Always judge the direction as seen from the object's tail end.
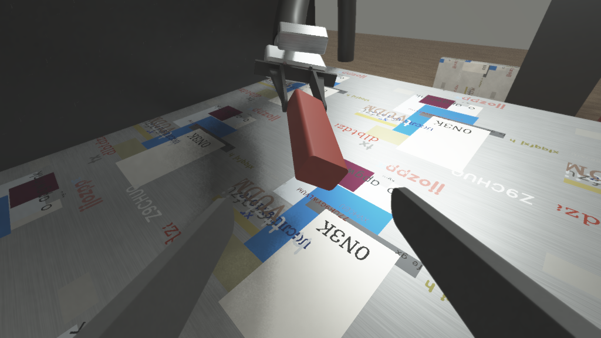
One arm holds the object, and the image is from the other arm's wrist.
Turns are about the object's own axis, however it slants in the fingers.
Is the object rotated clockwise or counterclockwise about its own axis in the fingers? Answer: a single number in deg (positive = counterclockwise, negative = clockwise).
18.8
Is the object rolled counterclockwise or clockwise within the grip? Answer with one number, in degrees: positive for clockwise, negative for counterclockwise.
-18.8
